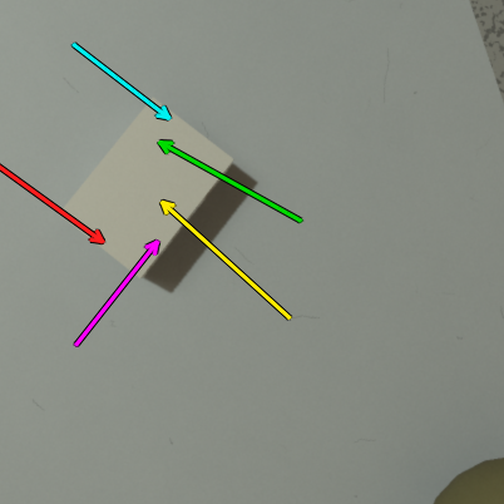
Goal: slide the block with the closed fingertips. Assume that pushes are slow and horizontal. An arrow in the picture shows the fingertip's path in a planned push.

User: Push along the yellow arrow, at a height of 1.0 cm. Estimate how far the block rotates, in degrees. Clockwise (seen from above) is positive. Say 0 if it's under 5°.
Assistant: 0
